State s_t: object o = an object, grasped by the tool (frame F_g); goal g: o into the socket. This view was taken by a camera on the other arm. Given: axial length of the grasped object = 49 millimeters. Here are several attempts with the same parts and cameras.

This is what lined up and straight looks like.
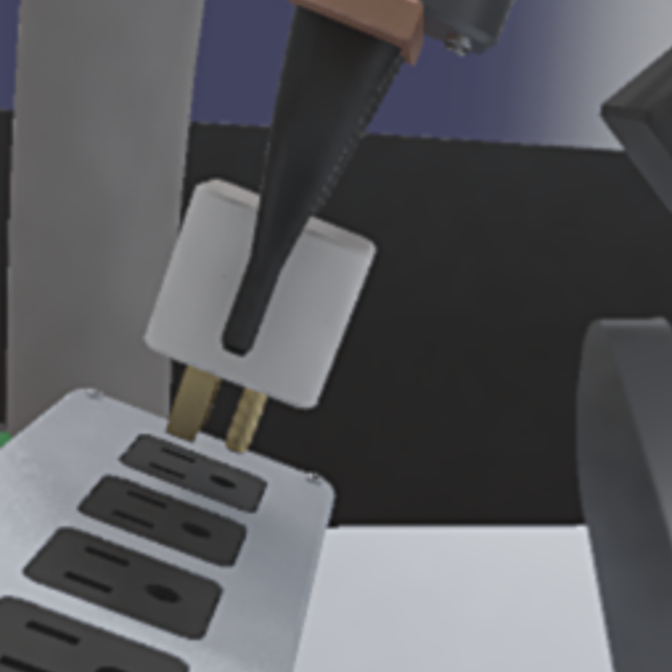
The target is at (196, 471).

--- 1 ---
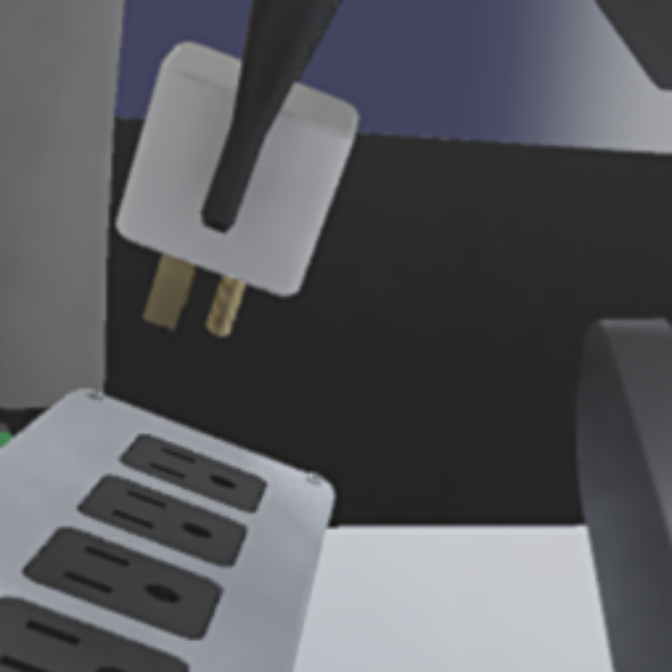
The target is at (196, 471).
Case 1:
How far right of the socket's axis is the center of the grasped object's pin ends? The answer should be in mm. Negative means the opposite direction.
-12
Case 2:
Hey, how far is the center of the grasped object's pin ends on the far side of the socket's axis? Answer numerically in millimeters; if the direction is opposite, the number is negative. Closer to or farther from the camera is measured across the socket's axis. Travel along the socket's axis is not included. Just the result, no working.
-1
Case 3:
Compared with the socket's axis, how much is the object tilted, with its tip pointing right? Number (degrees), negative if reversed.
1
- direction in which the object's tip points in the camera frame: [-0.35, 0.81, 0.47]

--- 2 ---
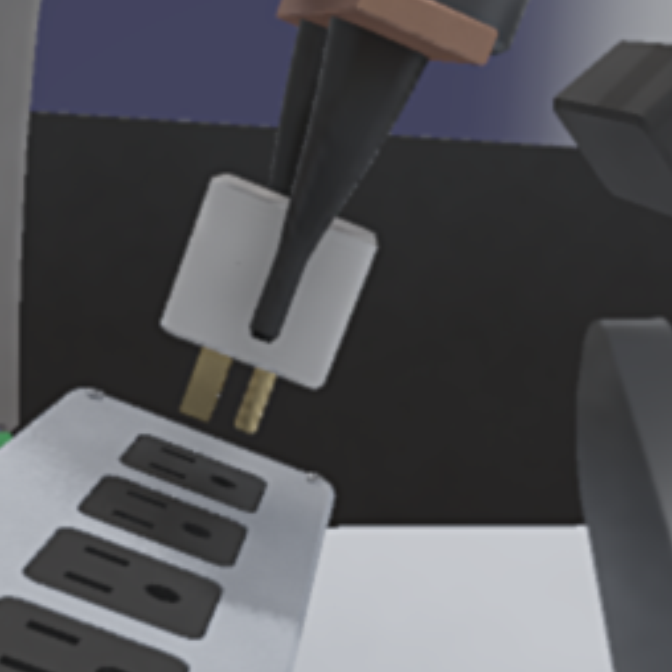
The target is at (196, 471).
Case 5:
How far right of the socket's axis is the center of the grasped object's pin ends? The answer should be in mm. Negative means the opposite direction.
1
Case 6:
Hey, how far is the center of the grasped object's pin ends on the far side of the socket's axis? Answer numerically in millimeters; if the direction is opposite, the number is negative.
17
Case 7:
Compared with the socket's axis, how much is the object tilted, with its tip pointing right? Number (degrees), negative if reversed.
0
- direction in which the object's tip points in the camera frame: [-0.37, 0.90, 0.25]

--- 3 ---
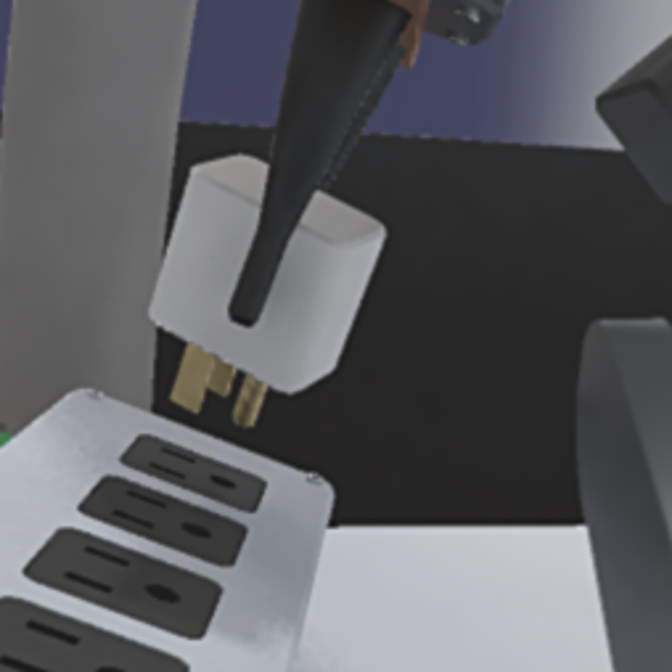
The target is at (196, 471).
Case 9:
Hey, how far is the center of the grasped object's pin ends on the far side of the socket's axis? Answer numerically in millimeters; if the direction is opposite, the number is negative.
10
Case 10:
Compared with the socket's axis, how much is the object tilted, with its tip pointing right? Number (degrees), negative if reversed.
1
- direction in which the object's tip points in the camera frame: [-0.35, 0.81, 0.47]

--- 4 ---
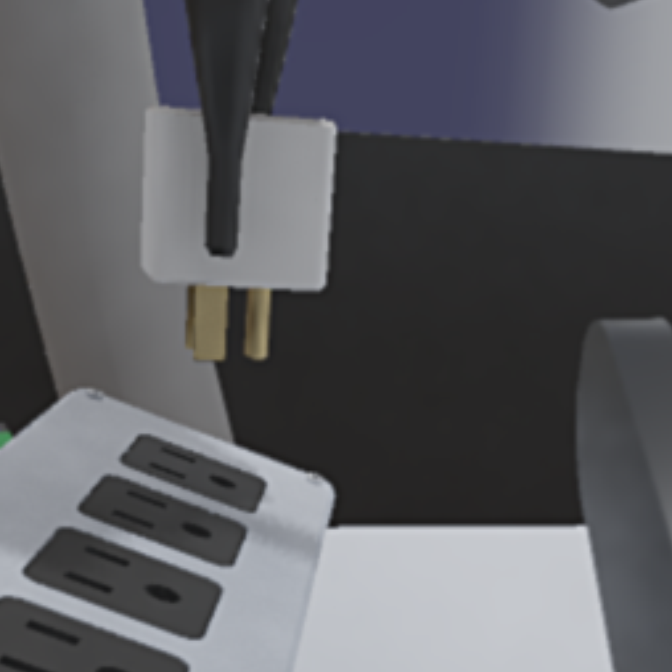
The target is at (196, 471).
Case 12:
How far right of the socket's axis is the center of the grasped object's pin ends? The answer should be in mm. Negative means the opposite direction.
-2
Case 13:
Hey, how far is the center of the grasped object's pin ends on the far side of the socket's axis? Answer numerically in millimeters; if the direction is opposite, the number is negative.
11
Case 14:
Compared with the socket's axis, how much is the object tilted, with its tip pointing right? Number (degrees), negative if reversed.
17
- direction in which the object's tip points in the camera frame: [-0.08, 0.96, 0.28]

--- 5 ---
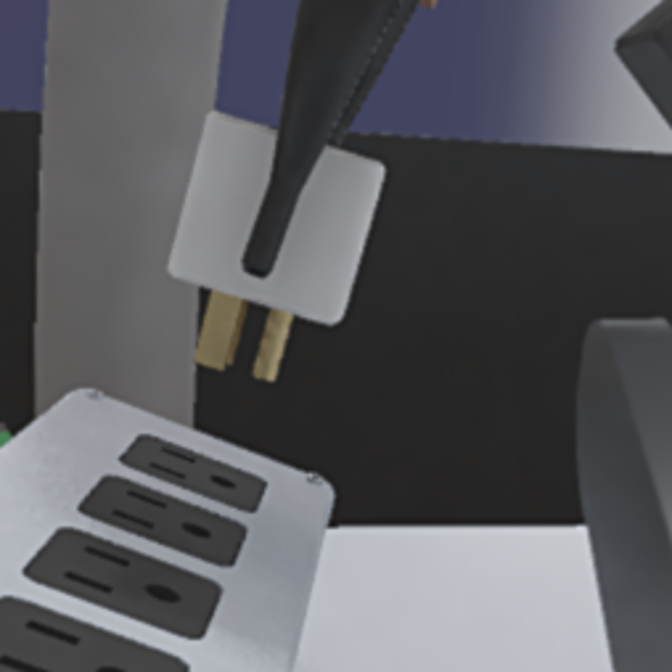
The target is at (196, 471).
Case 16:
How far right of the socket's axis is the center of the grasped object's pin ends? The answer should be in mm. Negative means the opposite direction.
1
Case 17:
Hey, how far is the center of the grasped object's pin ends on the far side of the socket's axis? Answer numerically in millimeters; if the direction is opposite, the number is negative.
9
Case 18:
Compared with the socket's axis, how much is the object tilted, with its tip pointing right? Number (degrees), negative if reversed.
5
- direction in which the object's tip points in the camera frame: [-0.29, 0.93, 0.22]

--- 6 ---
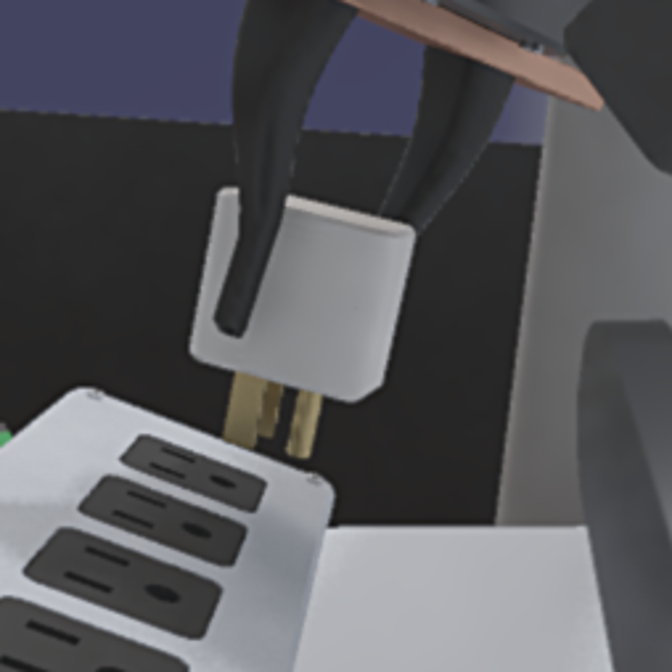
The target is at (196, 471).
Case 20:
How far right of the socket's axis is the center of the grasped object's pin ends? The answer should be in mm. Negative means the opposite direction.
13
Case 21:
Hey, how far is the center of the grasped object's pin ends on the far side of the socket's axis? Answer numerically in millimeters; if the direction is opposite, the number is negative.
-2
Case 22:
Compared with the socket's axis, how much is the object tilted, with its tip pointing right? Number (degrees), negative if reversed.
9
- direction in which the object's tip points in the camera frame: [-0.22, 0.93, 0.29]

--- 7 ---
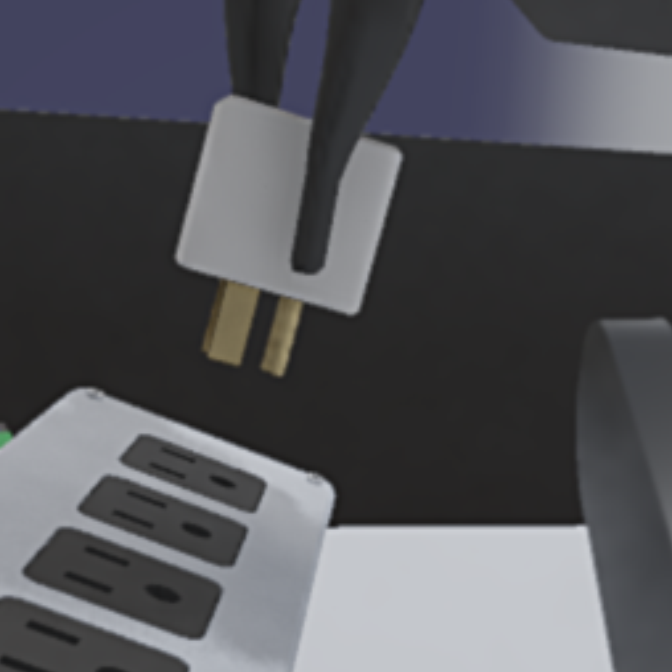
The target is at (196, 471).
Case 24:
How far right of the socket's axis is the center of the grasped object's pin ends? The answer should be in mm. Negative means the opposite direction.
2
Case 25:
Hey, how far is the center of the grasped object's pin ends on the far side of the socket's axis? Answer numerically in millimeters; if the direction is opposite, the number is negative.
0
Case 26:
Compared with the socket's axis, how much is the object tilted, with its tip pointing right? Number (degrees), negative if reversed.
5
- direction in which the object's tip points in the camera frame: [-0.27, 0.95, 0.15]
